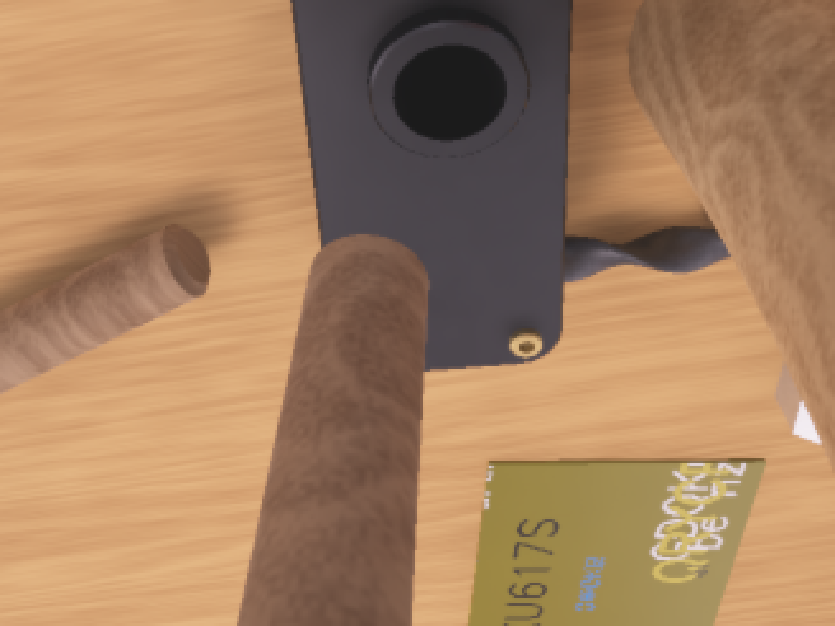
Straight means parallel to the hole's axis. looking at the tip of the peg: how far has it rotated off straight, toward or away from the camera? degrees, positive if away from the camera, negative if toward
+1.6°

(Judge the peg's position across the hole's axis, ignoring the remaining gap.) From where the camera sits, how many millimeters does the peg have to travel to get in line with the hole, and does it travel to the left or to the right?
11.3 mm, to the right

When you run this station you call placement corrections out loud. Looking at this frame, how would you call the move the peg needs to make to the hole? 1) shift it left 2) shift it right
2

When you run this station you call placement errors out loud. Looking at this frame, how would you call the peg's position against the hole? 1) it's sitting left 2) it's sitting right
1

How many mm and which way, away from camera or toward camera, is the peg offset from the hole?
5.7 mm away from the camera.

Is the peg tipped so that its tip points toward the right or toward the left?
Its tip points toward the right.

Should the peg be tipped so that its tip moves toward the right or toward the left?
Its tip should move toward the left.
